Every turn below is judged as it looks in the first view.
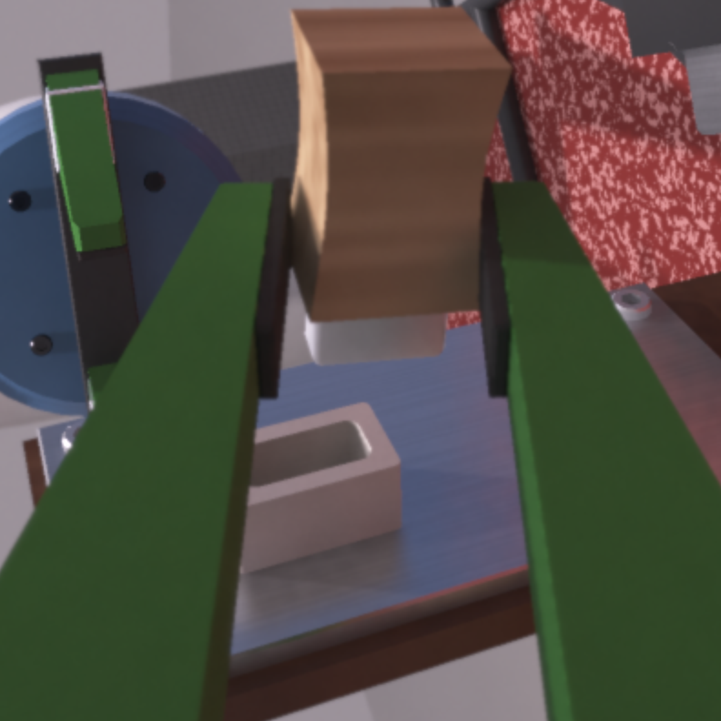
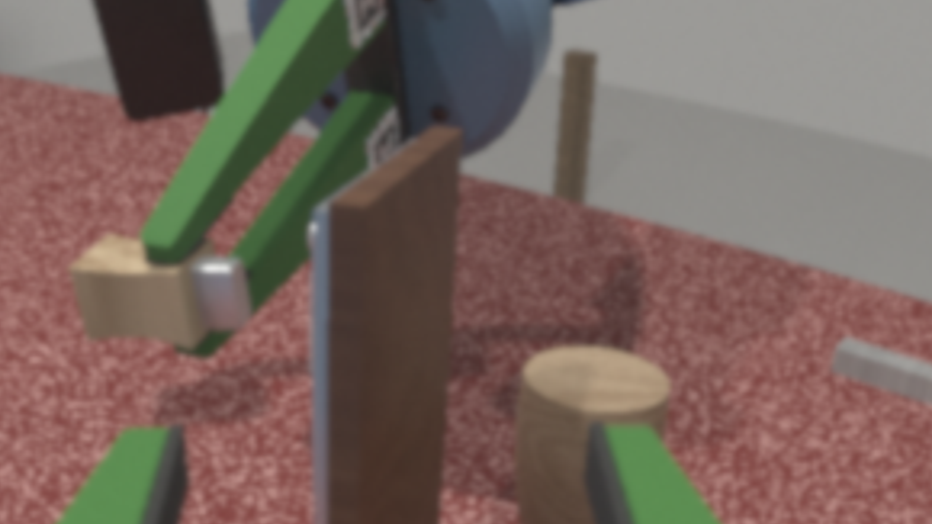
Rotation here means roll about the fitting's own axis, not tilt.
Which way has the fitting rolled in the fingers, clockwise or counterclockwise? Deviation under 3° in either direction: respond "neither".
counterclockwise
